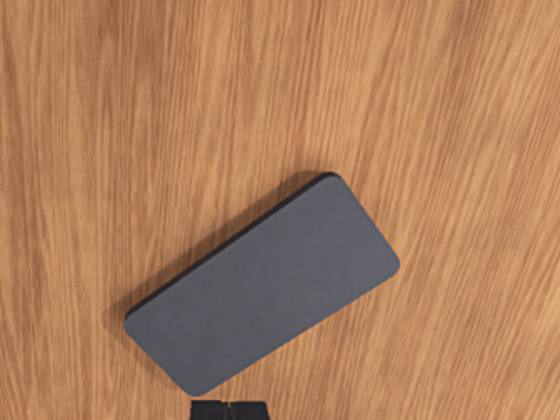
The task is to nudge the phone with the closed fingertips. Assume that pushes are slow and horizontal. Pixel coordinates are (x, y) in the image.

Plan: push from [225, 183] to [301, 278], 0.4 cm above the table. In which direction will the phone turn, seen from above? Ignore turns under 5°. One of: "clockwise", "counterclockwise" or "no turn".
clockwise
